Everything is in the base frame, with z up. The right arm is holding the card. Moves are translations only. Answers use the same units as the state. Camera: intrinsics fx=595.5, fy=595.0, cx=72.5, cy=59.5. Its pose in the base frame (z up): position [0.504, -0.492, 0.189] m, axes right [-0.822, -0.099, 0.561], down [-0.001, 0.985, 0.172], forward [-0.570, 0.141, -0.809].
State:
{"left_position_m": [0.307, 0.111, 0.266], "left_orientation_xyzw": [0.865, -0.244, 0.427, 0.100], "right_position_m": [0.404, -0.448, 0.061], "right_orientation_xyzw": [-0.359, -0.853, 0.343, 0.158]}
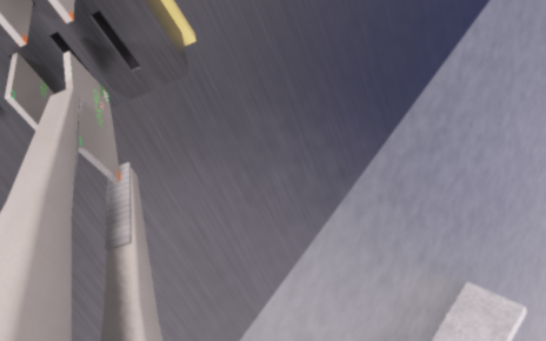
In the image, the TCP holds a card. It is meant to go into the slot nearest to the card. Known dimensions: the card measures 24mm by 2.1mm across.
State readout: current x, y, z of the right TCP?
[0.404, -0.448, 0.061]
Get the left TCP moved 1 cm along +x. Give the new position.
[0.317, 0.111, 0.266]
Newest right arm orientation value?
[-0.359, -0.853, 0.343, 0.158]
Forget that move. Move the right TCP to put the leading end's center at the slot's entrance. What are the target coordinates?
[0.403, -0.450, 0.053]
